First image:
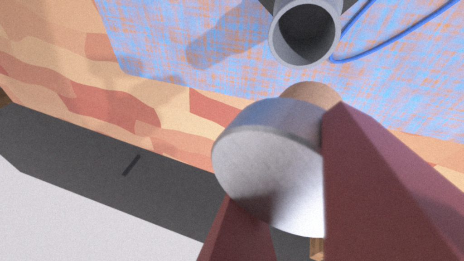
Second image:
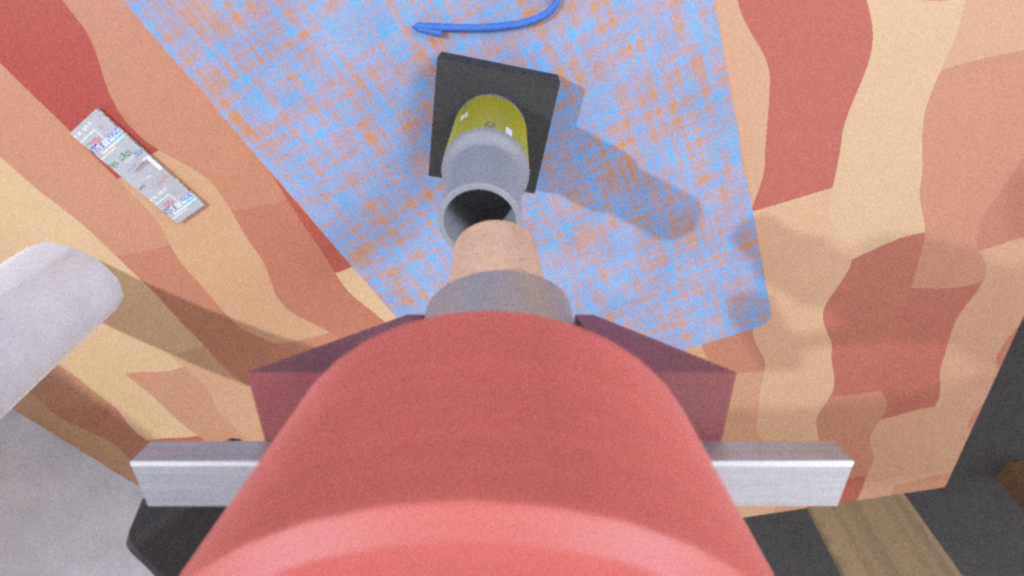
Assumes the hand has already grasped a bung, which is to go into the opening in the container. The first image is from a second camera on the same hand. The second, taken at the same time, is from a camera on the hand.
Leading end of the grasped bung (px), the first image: (309, 111)
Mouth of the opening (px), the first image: (302, 37)
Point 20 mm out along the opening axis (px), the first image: (299, 53)
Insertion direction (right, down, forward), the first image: [0.29, -0.67, 0.68]
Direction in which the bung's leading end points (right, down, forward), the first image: [0.49, -0.58, 0.65]
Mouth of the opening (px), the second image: (479, 222)
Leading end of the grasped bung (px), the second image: (495, 250)
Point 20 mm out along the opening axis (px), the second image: (477, 247)
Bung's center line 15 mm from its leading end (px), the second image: (497, 284)
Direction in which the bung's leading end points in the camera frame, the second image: [-0.06, -0.76, 0.64]
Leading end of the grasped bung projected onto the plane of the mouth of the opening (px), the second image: (498, 193)
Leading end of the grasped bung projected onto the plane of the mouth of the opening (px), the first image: (311, 64)
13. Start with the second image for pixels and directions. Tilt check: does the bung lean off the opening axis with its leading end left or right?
Left
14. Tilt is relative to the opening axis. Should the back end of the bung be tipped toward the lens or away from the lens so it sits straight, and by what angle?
Toward the lens, 12°
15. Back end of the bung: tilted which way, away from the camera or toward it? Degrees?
Away from the camera, 12°
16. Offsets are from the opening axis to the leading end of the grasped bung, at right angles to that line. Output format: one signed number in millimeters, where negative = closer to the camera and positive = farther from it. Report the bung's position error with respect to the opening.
-14.7
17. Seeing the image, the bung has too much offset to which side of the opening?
The right
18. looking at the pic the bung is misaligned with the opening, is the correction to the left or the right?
to the left
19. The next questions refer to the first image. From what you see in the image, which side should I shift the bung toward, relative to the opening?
The left
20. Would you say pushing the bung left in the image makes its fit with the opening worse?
No
